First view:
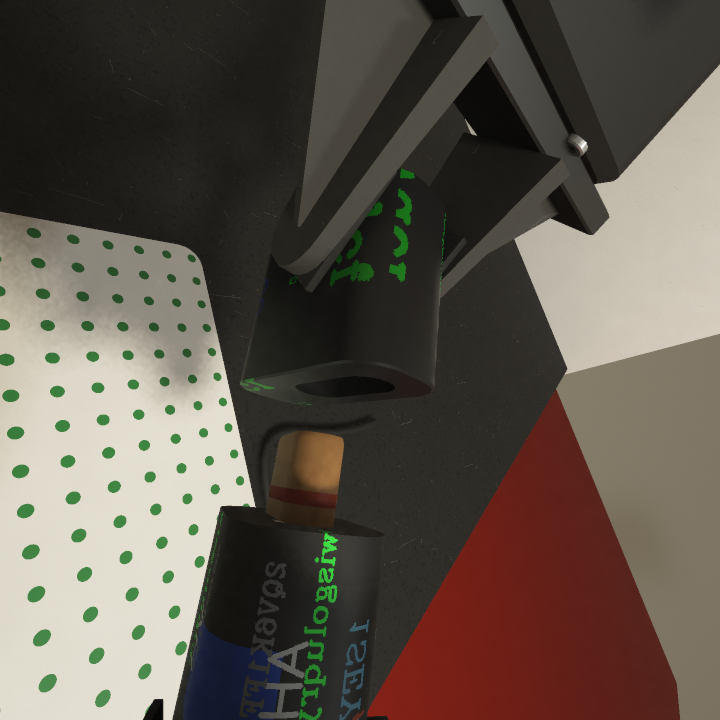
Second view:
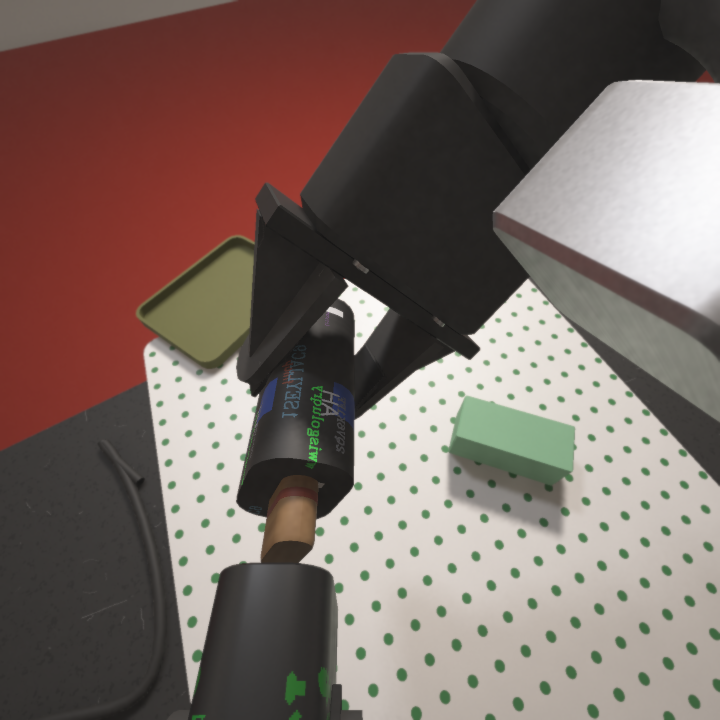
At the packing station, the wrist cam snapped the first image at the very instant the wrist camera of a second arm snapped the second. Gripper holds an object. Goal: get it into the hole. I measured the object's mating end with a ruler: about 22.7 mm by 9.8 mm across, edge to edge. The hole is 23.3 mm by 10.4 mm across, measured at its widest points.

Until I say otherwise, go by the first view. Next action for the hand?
Turn the object 23° clockwise, as seen from its tail end. Shift the object 5 mm right and 9 mm to the near side. Then guide it straight in.
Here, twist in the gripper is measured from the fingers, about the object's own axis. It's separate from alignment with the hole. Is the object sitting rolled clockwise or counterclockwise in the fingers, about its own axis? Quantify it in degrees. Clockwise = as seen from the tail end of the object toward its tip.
21° clockwise
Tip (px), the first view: [310, 437]
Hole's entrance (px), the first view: [342, 388]
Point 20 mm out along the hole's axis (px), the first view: [326, 497]
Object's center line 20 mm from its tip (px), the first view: [292, 544]
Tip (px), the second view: [285, 555]
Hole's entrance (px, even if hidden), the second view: [282, 587]
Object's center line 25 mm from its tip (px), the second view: [296, 461]
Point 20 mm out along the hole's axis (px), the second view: [293, 494]
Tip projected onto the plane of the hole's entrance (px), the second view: [280, 599]
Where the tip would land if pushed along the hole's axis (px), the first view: [317, 394]
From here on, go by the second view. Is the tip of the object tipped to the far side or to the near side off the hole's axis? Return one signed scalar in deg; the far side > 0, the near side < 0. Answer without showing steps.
0
